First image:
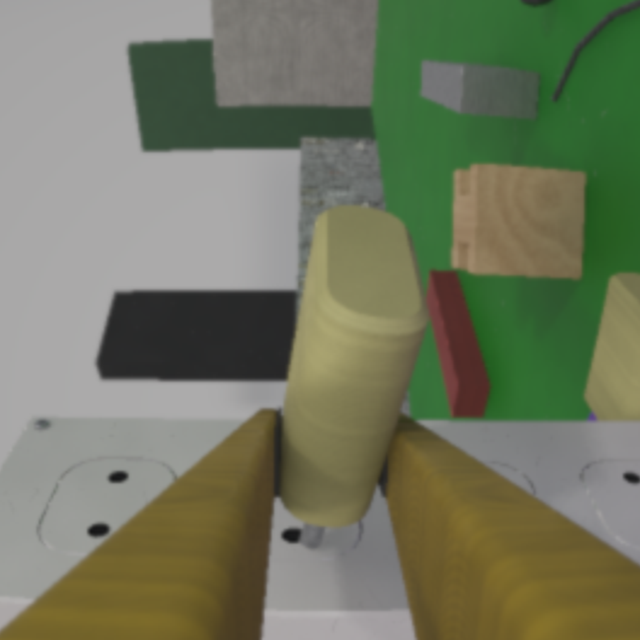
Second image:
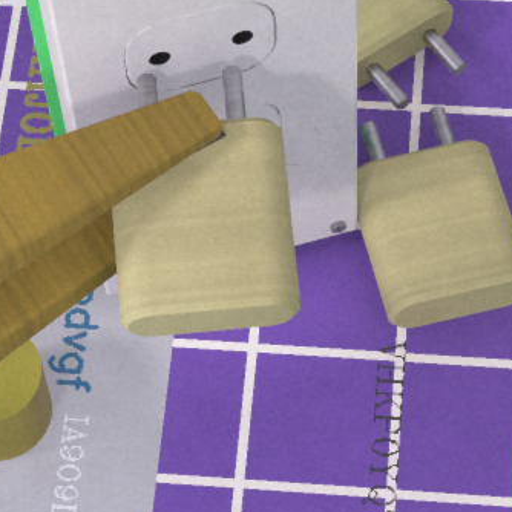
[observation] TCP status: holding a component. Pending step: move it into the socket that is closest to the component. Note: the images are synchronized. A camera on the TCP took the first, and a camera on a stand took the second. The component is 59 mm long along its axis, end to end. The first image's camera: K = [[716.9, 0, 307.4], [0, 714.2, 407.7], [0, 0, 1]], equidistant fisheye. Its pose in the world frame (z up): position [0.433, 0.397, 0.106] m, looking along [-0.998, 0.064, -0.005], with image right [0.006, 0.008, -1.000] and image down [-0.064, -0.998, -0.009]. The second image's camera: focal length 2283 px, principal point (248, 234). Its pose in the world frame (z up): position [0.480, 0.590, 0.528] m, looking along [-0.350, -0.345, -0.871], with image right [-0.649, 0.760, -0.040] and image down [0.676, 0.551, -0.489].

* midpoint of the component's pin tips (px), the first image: (311, 505)
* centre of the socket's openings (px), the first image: (294, 506)
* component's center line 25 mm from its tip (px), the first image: (332, 415)
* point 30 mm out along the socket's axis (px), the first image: (294, 381)
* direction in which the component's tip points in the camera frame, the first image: [-0.15, 0.75, 0.65]
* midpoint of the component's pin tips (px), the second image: (188, 72)
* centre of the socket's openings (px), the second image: (201, 47)
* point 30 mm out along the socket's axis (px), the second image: (237, 158)
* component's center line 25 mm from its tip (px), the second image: (198, 176)
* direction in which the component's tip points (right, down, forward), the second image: [-0.09, -0.93, 0.36]
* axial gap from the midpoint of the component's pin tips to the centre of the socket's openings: 3.3 mm
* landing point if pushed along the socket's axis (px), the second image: (185, 61)
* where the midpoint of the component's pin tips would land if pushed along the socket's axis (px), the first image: (310, 518)
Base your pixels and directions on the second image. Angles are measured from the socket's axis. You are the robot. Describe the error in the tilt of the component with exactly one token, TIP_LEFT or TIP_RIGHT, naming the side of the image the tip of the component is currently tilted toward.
TIP_RIGHT
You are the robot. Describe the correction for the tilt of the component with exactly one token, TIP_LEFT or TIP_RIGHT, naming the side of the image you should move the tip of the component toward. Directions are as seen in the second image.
TIP_LEFT
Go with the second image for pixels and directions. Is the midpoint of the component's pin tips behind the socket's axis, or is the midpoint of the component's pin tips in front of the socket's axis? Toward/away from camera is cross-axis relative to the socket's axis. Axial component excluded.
behind
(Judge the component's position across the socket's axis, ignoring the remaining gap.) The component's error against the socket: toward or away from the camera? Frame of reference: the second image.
Away
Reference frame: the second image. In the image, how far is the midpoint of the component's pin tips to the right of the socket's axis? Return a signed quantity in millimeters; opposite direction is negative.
-4.3
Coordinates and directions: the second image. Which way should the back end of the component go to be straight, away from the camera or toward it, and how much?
Toward the camera, 7 degrees.
